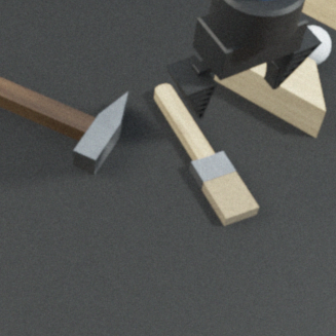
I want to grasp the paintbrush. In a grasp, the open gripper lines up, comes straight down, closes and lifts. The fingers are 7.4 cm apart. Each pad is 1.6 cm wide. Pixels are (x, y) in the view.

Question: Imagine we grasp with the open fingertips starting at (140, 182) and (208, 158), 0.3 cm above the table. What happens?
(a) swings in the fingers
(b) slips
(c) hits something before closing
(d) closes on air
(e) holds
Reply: c
